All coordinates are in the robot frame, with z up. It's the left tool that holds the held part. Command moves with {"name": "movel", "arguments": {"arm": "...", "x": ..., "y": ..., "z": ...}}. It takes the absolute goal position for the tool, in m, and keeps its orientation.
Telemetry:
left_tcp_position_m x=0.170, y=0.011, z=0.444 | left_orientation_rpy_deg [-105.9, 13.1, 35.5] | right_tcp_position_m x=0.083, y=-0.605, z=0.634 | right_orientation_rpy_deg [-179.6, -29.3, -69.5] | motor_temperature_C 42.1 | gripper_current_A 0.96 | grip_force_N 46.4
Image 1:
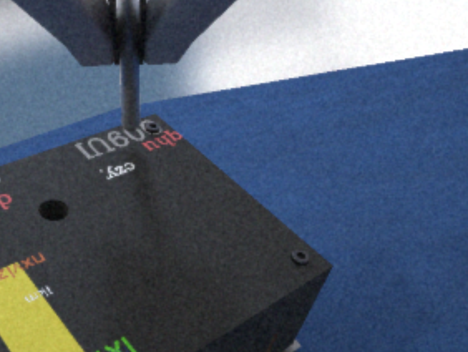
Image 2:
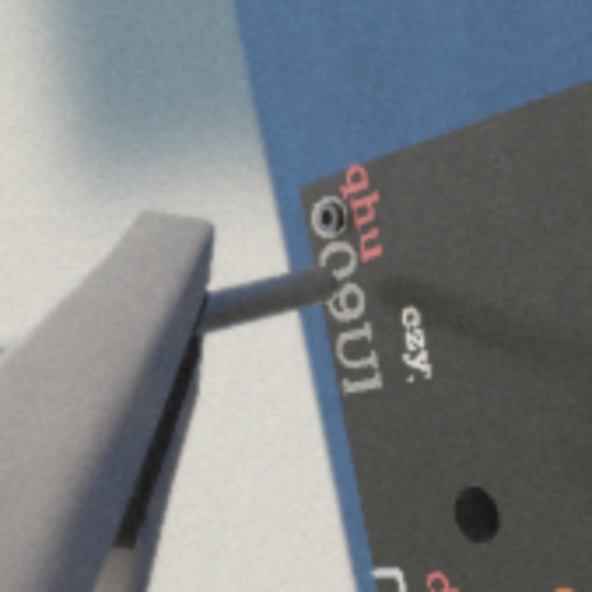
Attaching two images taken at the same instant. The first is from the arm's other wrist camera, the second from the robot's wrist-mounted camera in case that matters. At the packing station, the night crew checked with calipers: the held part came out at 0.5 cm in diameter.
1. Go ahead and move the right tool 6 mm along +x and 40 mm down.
{"name": "movel", "arguments": {"arm": "right", "x": 0.089, "y": -0.605, "z": 0.594}}
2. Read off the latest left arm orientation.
[-105.9, 13.1, 35.5]
